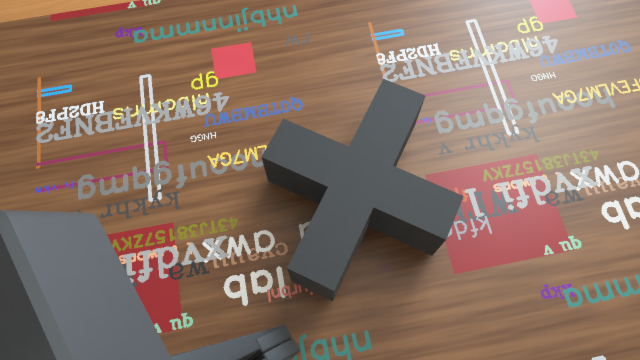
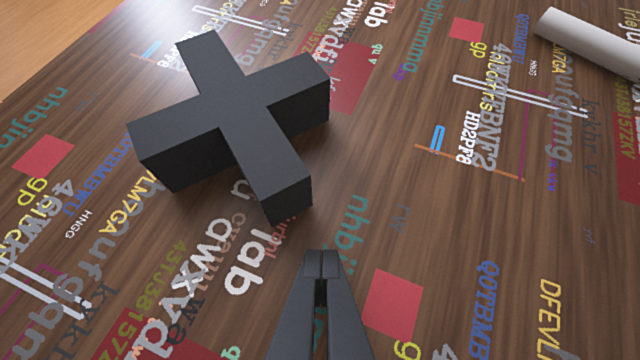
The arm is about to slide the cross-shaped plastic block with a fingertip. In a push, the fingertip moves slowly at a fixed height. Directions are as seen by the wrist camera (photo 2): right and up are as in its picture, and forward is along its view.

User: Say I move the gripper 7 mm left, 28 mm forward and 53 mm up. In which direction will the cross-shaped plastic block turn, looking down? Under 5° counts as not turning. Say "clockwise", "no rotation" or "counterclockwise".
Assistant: counterclockwise

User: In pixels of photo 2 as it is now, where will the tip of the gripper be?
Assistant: (308, 143)

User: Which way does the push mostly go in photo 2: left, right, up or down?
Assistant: up

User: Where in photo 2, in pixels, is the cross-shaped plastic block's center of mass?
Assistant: (241, 121)

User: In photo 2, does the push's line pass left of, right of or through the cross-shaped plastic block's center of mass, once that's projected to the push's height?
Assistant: Right of it
